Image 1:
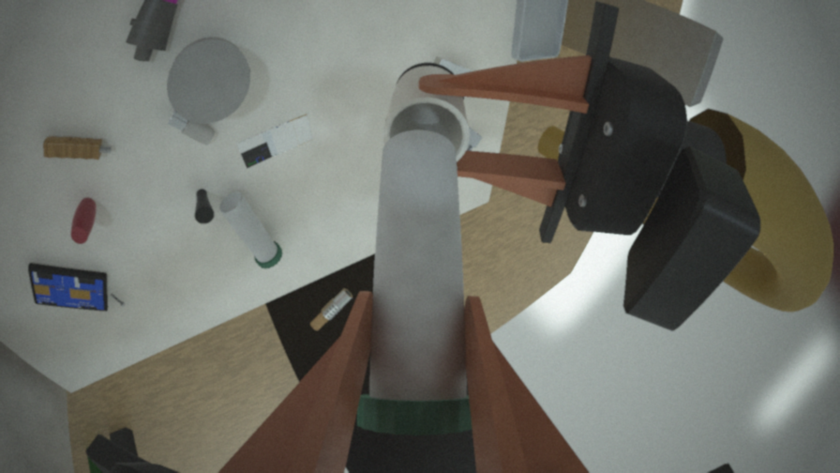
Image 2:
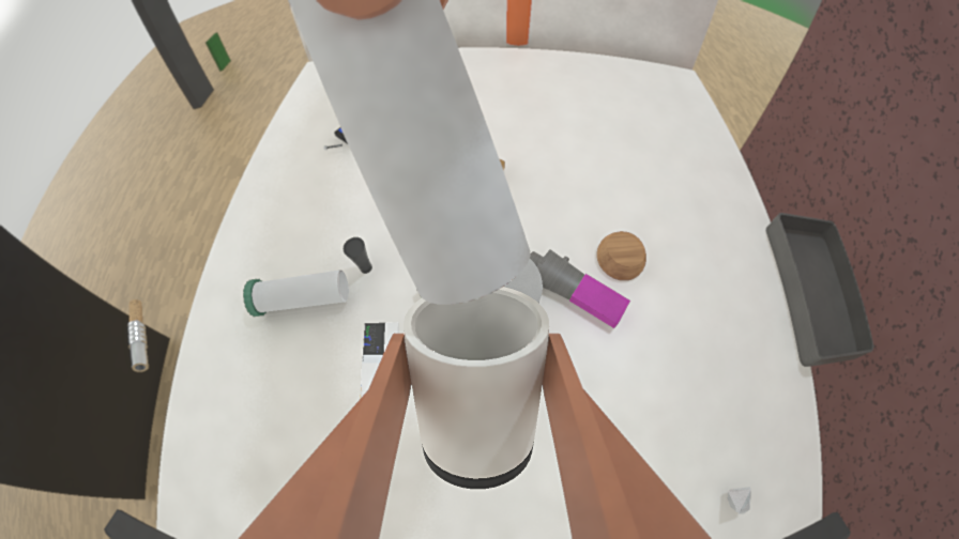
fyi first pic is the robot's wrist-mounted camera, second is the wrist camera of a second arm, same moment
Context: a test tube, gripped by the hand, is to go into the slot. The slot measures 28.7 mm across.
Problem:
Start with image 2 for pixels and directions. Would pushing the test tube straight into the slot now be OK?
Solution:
Not yet. Swing the test tube's back end 19.4° to the right, pivoting on its tip. Shift the test tube 0.0023 m nearer to the camera. Then push it straight in.
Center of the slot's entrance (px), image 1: [426, 137]
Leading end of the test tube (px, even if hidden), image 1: [419, 152]
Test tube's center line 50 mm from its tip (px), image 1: [418, 287]
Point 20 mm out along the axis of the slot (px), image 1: [424, 165]
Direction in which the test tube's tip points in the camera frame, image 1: [0.00, -0.91, 0.41]
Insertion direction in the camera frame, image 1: [0.04, -0.72, 0.69]
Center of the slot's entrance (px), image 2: [476, 318]
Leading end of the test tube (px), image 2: [474, 271]
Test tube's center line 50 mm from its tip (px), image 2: [385, 53]
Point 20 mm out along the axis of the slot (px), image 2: [475, 238]
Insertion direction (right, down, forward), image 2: [0.00, 0.90, 0.44]
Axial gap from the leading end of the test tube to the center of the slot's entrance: 0.0111 m
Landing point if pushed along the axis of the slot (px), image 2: [474, 313]
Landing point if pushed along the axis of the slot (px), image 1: [420, 137]
